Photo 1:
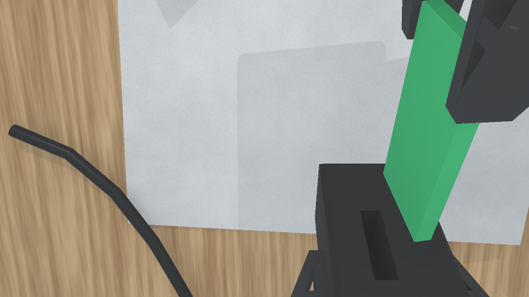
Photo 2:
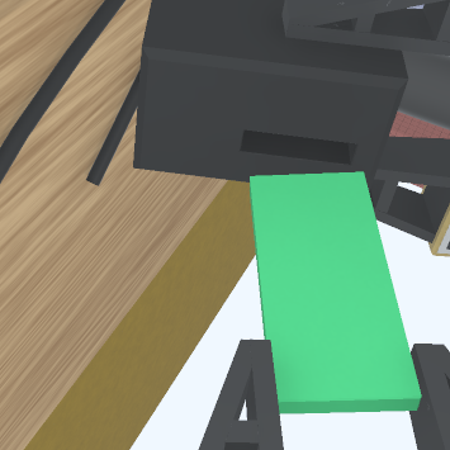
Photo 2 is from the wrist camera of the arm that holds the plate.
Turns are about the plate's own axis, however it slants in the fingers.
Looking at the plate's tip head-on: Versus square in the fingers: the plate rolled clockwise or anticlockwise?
Clockwise
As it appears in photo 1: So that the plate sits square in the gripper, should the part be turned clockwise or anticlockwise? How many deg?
Clockwise, 5.4°
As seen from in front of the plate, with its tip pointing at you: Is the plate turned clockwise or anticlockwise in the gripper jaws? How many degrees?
Clockwise, 5.4°
